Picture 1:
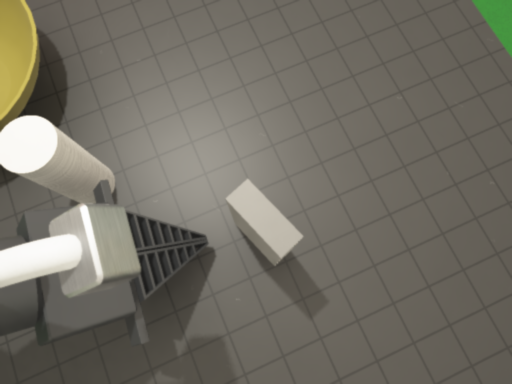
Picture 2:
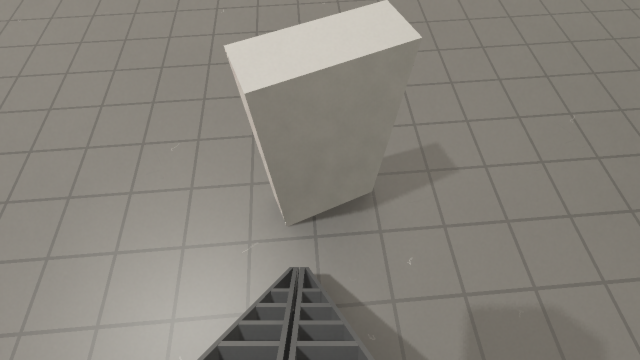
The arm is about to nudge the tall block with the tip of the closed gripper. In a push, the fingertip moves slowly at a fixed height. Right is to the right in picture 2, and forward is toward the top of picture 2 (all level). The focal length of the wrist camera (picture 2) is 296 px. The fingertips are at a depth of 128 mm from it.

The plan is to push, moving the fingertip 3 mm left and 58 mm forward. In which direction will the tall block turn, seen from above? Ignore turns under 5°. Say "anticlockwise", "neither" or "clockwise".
clockwise

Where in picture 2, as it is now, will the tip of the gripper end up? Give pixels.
(296, 165)

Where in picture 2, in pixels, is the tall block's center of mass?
(323, 143)

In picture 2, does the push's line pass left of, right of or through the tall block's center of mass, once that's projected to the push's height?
Left of it
